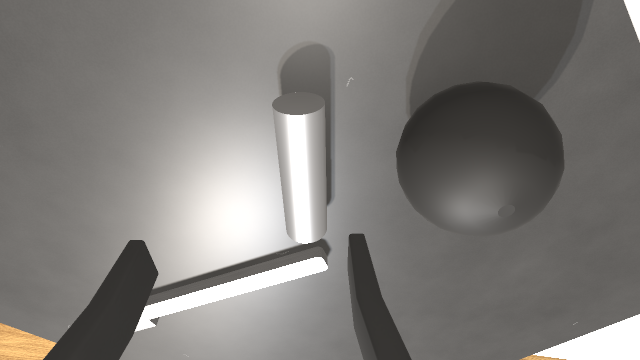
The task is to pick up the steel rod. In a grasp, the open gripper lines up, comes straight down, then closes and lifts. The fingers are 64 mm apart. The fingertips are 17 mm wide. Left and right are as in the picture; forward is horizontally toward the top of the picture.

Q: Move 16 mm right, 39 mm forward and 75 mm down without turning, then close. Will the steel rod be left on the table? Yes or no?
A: Yes

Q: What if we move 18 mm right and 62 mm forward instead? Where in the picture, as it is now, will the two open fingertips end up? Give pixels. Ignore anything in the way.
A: (156, 73) and (440, 66)

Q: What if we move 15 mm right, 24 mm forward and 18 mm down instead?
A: (196, 167) and (392, 161)

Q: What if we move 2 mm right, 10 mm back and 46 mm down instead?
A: (198, 193) and (342, 189)

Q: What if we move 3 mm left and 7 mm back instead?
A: (148, 271) and (337, 265)

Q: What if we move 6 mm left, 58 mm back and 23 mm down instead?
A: (191, 301) and (326, 297)

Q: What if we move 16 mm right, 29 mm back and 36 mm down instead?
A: (232, 239) and (372, 235)

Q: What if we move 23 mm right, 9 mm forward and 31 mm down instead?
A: (233, 178) and (401, 174)

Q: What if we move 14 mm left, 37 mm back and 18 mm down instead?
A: (157, 284) and (306, 279)
